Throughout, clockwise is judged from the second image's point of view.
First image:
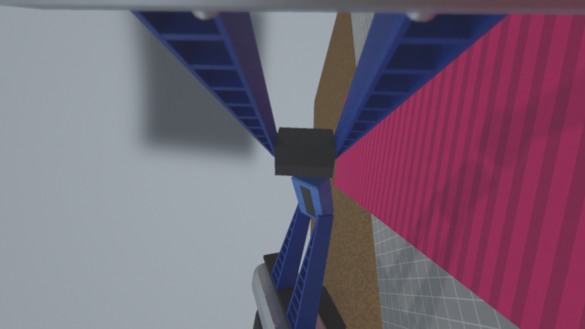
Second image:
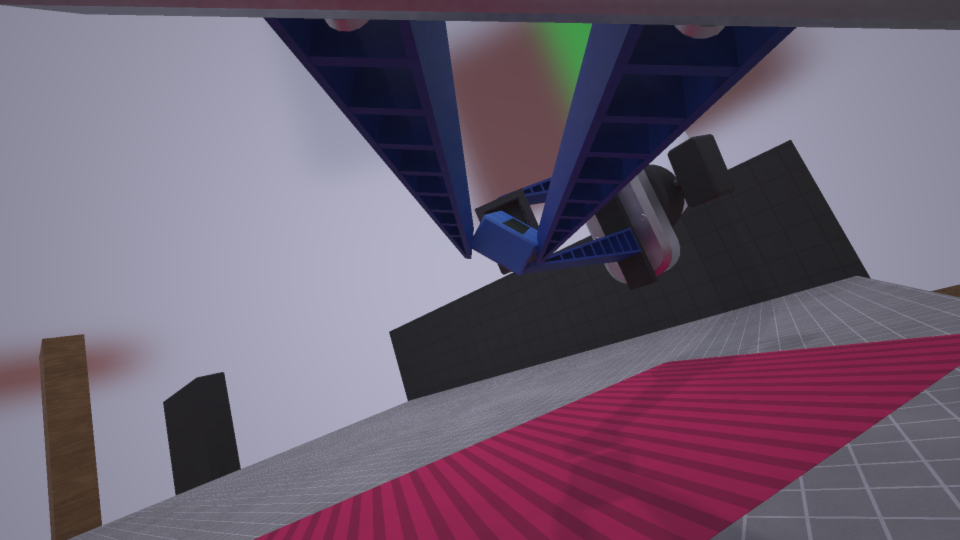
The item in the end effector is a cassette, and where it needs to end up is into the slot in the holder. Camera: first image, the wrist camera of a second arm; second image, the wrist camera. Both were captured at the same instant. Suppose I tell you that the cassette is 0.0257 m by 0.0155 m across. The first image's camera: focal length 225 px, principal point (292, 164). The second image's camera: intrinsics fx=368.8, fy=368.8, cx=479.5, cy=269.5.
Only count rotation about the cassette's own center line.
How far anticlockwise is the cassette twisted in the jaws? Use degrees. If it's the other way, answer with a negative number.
-25
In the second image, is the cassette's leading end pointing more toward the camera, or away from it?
away
